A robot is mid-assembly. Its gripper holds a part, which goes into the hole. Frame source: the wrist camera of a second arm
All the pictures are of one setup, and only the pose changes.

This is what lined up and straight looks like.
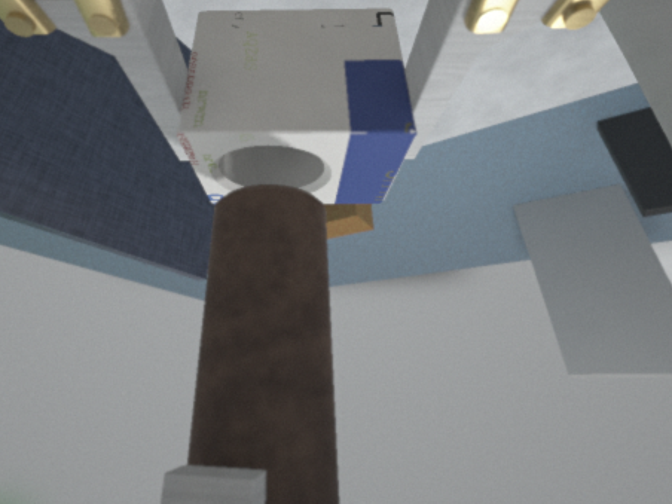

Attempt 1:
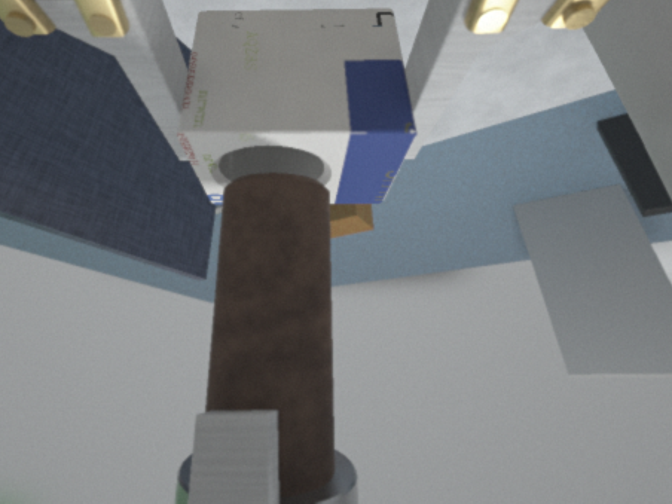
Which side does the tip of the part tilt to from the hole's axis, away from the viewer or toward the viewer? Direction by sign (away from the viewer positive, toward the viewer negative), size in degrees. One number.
-9

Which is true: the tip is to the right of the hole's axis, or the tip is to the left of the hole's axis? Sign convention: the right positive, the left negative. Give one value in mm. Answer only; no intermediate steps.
2

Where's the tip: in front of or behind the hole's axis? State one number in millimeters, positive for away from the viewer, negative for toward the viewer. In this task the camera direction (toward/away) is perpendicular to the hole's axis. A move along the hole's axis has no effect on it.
2

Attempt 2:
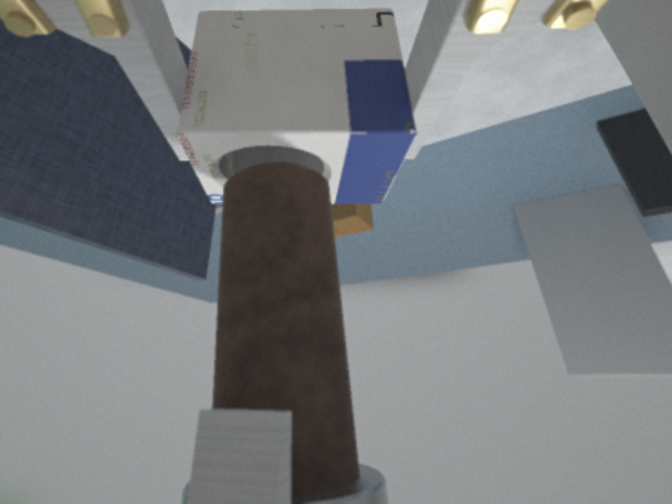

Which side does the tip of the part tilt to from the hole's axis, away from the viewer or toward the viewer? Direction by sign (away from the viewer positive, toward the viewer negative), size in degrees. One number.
1

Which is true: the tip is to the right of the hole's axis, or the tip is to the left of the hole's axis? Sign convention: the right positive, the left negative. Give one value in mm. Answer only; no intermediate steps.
1

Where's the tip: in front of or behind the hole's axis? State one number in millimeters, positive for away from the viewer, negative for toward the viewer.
2
